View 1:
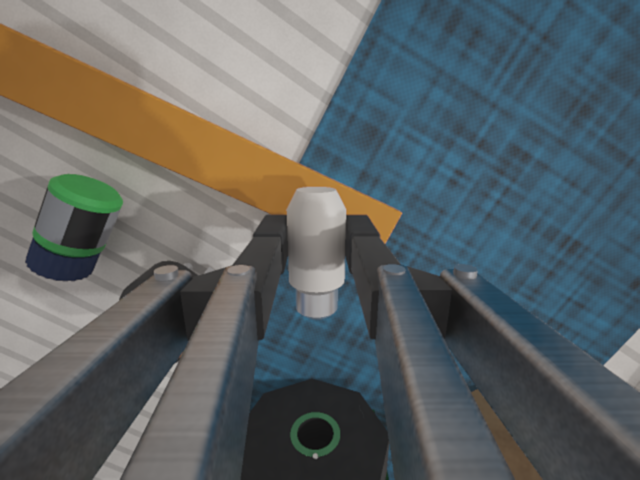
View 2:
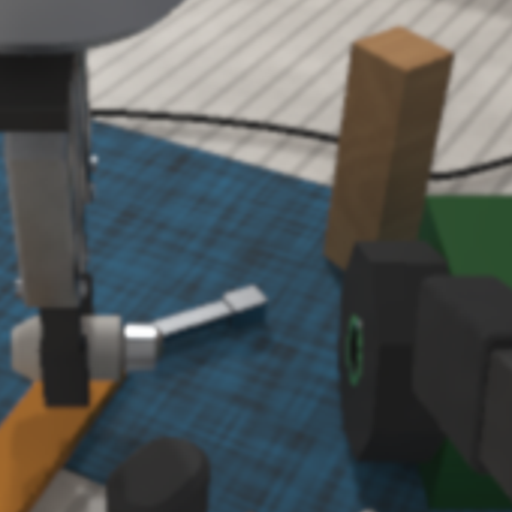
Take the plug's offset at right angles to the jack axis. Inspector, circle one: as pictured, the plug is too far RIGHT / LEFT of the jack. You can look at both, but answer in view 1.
Right

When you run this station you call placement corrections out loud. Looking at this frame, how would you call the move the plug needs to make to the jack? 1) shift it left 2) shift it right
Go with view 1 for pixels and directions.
1

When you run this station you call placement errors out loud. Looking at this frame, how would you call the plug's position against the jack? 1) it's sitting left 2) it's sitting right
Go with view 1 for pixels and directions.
2
